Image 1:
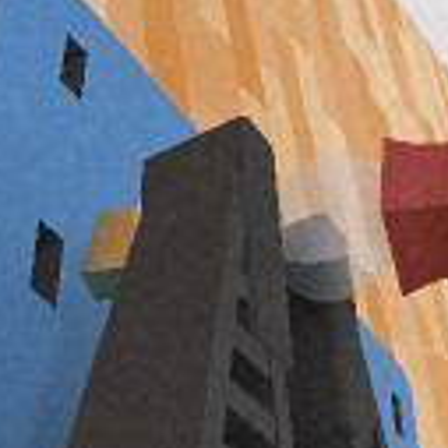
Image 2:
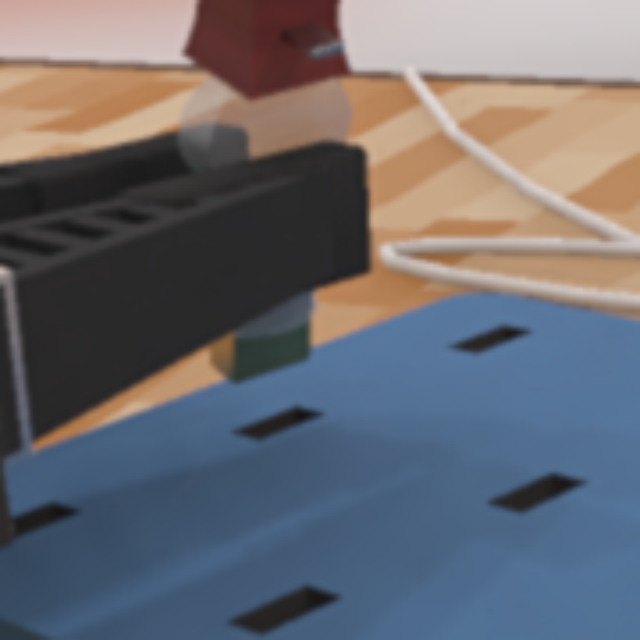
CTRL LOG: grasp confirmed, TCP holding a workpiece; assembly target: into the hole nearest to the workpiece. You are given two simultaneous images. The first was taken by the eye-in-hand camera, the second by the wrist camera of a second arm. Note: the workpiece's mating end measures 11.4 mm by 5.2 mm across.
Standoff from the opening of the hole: 8.3 mm

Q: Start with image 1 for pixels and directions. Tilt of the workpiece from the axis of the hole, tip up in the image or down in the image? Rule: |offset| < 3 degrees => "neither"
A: Up

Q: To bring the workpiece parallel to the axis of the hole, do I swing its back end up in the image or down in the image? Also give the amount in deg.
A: Up, 13 degrees
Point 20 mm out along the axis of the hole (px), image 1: [171, 211]

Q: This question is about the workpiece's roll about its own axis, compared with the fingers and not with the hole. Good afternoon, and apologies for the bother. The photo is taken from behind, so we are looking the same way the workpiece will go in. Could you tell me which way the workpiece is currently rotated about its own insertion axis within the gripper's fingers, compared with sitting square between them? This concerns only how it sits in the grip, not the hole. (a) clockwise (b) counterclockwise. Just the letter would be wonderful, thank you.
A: a
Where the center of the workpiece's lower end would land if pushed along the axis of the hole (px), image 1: [45, 276]
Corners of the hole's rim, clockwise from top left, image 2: [228, 432], [296, 405], [327, 413], [259, 440]
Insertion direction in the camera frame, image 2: [0.07, 0.87, 0.48]

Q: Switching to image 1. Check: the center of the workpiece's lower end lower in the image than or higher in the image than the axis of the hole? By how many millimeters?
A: Lower, 1.6 mm
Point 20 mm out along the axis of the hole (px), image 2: [264, 265]
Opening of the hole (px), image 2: [278, 423]
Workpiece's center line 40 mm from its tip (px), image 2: [266, 50]
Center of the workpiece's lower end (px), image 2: [259, 363]
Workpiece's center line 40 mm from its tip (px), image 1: [405, 215]

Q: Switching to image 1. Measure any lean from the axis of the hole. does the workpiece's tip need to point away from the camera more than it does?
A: yes

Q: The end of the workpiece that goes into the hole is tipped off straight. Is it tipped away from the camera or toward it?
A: toward

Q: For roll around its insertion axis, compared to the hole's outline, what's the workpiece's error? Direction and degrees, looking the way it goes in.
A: Clockwise 10°

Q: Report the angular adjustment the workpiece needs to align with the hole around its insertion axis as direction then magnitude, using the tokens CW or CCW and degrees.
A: CCW 10
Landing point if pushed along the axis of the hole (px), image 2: [265, 428]

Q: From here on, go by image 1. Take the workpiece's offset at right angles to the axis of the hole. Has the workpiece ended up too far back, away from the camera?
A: No

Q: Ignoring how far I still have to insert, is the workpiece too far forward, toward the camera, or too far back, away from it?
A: It's too far forward.
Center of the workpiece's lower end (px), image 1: [96, 256]
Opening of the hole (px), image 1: [47, 263]

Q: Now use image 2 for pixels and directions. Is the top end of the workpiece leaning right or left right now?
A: Right

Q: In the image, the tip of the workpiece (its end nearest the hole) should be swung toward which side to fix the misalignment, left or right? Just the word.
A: right
